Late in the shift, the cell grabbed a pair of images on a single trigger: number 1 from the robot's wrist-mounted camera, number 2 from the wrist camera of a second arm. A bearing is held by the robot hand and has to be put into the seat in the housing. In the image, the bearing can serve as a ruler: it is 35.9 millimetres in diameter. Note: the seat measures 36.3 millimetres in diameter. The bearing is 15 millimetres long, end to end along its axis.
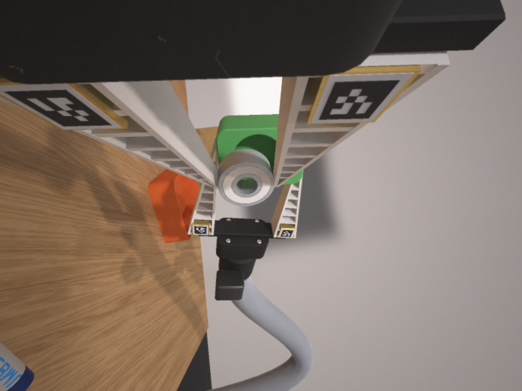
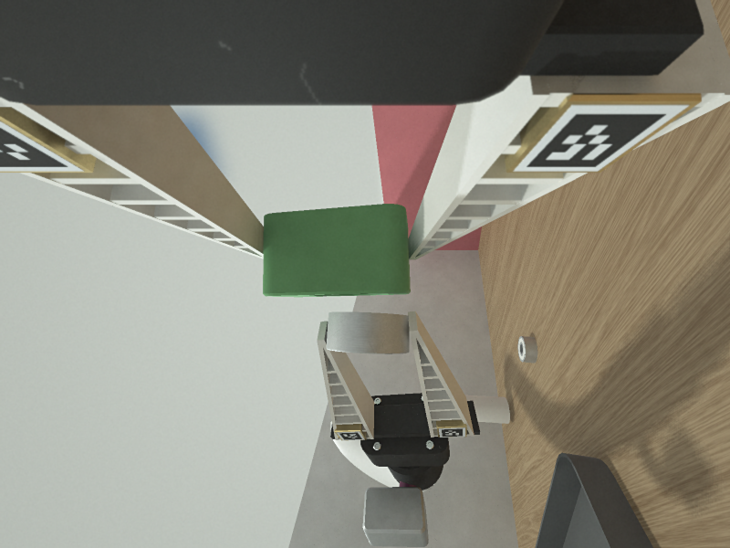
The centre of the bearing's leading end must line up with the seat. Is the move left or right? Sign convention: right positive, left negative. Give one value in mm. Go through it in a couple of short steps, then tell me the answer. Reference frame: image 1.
Leading end at x=244, y=172, seat at x=257, y=160
Gap along the axis ≈ 9.1 mm
Pushed straight in, it lands at x=244, y=166
Its miss has a component of 14.0 px left
Scale that way ≈ 1.39 px/mm
Offset = 14.0 / 1.39 = 10.1 mm
Answer: 10.1
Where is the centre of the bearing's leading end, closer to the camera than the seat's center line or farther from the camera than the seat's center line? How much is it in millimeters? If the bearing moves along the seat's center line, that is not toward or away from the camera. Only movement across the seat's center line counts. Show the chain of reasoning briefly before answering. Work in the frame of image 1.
Image 1: leading end at x=244, y=172, seat at x=257, y=160
Image 2: leading end at x=369, y=314, seat at x=349, y=295
Let g be the gap along the axis, d the offset away from image 1's camera, and s the offset to the right in image 1
s ≈ -10.1 mm
In image 1 it looks 6.5 mm out along the axis: 0.44 g + 0.9 d + 0.07 s = 6.5
In image 2 it looks 8.9 mm out along the axis: 1.0 g - 0.02 d + 0.01 s = 8.9
Solving: g = 9.1 mm, d = 3.6 mm
Answer: 3.6 mm farther
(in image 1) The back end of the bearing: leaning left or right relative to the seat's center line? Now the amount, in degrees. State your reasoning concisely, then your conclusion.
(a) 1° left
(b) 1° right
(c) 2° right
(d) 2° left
Leading end at x=244, y=172
10 mm back along its center line: x=246, y=181
If it were straight, that would be at x=245, y=179
The difference has a component of 0.6 px right
At about 1.54 px/mm, that's 0.6 / 1.54 = 0.4 mm
Its back end leans asin(0.4 / 10) = 2° that way, so its leading end points left
Answer: c
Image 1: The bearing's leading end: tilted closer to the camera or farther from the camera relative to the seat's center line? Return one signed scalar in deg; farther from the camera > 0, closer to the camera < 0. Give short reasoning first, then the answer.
If it were straight, the bearing would be seen about 29° from end-on
It's seen about 35° from end-on
Its back end leans 35 - 29 = 6° farther from the camera, so its leading end points closer to the camera
Answer: -6
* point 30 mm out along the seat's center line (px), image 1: x=262, y=182
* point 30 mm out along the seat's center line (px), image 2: x=350, y=360
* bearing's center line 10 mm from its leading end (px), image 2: x=368, y=337
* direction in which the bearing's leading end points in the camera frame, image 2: [0.04, -0.98, 0.19]
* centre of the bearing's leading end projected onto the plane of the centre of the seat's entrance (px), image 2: x=368, y=294
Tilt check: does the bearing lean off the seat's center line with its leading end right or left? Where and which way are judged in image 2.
right
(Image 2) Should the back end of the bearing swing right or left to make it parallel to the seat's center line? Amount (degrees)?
4° right
